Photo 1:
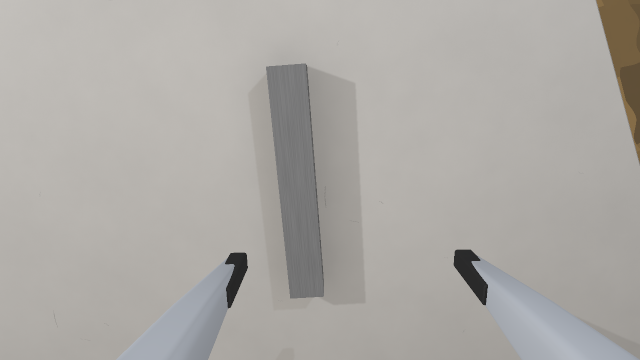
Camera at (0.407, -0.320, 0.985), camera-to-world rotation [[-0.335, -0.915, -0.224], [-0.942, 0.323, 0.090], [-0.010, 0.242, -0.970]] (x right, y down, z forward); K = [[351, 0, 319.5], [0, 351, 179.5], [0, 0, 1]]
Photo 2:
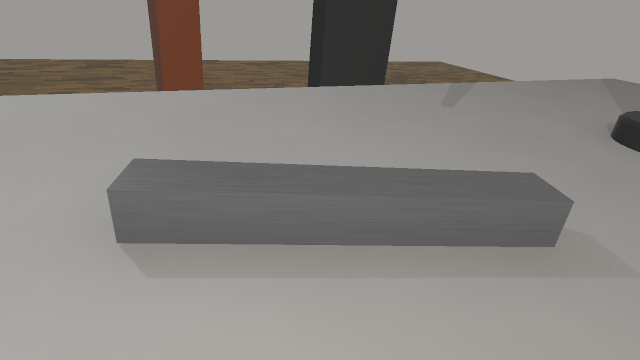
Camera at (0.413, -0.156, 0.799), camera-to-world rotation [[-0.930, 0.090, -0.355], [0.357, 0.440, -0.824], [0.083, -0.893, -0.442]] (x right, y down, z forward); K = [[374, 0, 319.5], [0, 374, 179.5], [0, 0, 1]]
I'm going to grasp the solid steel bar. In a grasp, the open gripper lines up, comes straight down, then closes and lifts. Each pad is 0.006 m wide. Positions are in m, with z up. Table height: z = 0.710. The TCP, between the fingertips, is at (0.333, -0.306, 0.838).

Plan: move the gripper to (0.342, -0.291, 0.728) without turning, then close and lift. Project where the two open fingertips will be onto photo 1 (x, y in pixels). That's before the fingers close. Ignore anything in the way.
(254, 189) and (378, 187)

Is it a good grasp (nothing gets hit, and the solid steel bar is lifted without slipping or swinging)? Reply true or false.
true
